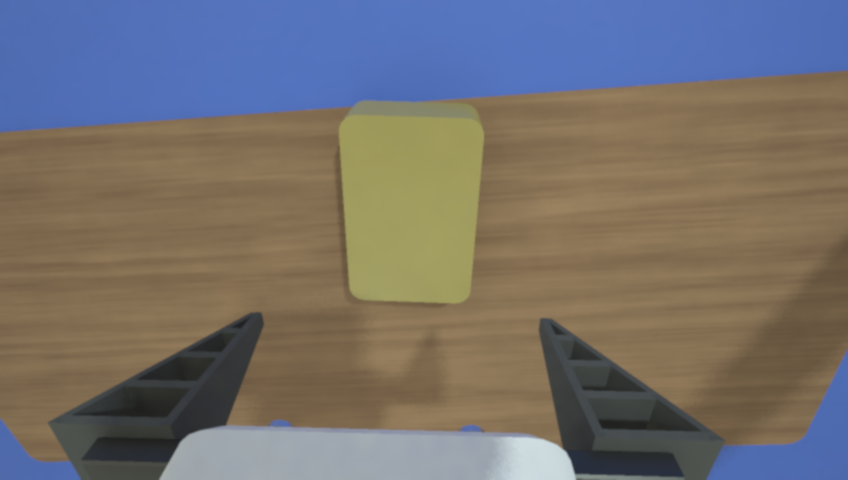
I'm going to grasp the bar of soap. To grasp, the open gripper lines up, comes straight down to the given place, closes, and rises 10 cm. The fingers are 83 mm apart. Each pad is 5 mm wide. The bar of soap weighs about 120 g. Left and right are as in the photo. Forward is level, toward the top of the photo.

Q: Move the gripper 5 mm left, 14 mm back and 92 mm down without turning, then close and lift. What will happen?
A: It's held firmly, and lifts cleanly.
